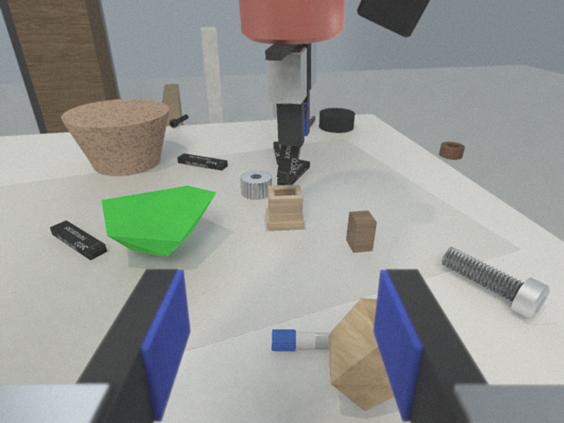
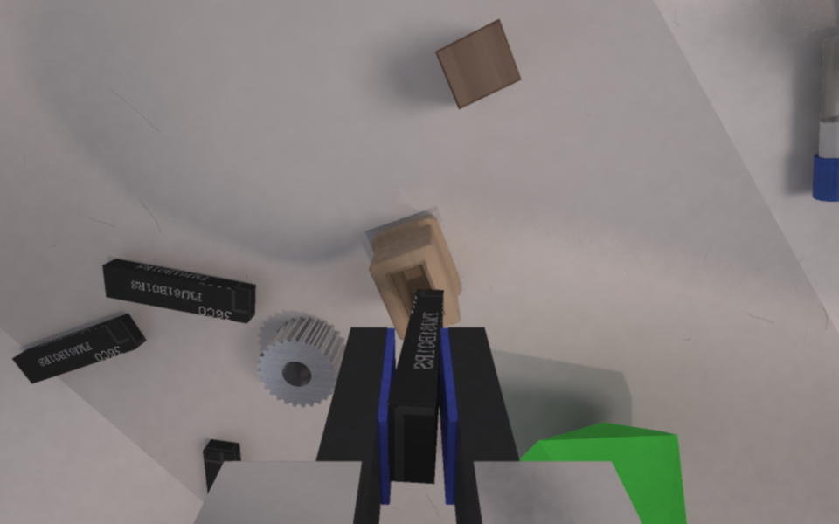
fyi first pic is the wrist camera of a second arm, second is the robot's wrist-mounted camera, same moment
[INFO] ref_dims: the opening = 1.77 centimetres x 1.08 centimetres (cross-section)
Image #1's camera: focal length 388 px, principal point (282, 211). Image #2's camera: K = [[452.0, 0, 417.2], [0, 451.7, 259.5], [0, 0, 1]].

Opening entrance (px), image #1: (285, 191)
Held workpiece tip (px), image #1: (286, 177)
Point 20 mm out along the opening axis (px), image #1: (285, 170)
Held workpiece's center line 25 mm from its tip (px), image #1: (290, 150)
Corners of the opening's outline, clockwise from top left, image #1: (274, 188), (294, 187), (296, 194), (275, 195)
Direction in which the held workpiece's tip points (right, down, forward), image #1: [-0.14, 0.83, 0.54]
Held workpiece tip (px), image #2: (430, 313)
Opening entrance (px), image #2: (415, 294)
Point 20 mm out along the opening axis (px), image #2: (413, 324)
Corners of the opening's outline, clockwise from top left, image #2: (389, 276), (421, 265), (440, 312), (410, 323)
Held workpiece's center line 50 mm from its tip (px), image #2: (416, 409)
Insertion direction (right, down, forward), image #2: [0.02, -0.34, 0.94]
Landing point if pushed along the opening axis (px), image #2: (429, 290)
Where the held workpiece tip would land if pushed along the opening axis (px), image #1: (285, 194)
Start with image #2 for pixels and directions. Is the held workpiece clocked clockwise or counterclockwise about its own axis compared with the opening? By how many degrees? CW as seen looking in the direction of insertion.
Clockwise, 21 degrees
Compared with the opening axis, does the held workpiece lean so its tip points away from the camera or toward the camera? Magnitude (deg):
Away, 6 degrees
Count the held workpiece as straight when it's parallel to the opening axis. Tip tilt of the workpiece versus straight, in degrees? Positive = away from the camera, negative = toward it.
+6°
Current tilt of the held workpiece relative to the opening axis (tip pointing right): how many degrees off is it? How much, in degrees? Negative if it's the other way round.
3
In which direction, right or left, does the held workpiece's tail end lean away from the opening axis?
Left
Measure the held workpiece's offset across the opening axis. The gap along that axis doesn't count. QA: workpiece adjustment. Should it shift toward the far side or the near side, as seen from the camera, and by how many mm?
Far side, 1.7 mm
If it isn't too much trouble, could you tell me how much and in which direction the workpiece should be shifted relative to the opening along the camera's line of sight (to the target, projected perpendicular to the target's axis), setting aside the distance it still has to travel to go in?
1.7 mm away from the camera
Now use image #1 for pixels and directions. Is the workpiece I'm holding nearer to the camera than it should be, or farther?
It's nearer than it should be.
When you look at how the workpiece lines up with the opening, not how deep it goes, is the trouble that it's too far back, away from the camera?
No
